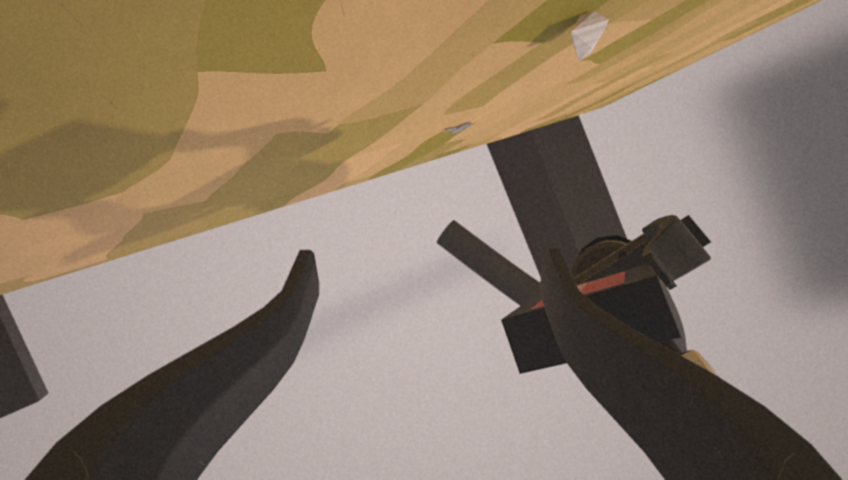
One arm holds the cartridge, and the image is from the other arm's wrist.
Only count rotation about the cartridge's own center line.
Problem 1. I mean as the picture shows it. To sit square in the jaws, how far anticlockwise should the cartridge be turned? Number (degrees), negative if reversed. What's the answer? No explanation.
+15.9

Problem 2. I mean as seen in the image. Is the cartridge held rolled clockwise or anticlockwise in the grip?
clockwise

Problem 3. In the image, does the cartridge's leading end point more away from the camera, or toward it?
toward
